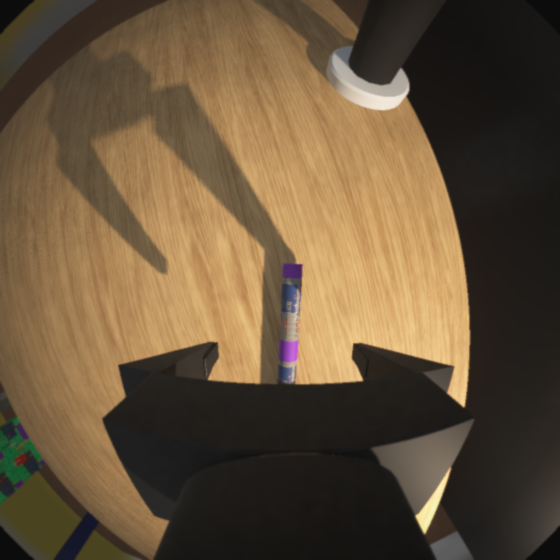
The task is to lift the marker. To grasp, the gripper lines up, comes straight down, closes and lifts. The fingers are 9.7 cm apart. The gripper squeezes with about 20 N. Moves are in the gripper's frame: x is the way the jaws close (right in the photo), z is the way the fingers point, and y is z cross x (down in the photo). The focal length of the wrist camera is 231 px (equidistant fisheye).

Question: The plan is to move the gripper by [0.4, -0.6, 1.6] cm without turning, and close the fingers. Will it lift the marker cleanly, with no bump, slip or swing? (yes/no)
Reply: no

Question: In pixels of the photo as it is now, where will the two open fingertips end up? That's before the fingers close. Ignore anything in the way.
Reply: [228, 335] and [351, 335]

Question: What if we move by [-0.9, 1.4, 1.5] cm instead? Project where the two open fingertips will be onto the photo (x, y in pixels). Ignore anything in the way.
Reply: [213, 357] and [334, 360]

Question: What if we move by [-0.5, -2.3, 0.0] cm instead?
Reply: [210, 319] and [347, 321]

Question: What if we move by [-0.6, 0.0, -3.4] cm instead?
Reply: [194, 369] and [357, 372]

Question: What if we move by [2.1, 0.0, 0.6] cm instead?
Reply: [248, 348] and [375, 346]

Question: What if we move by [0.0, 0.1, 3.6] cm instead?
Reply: [229, 335] and [340, 336]

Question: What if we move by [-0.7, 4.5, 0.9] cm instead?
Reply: [217, 394] and [335, 396]

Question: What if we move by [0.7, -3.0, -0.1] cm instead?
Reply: [226, 309] and [365, 310]
